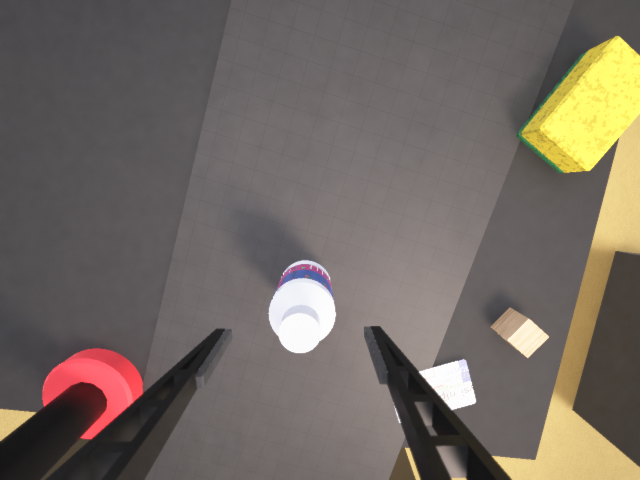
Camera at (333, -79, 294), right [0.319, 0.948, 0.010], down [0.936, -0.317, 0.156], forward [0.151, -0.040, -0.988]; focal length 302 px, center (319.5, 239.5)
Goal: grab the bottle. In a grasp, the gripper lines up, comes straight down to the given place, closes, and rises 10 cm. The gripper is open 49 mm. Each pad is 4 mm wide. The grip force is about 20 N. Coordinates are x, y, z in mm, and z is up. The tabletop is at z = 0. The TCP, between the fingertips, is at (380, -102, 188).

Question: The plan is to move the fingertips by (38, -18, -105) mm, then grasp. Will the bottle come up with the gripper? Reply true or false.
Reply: true
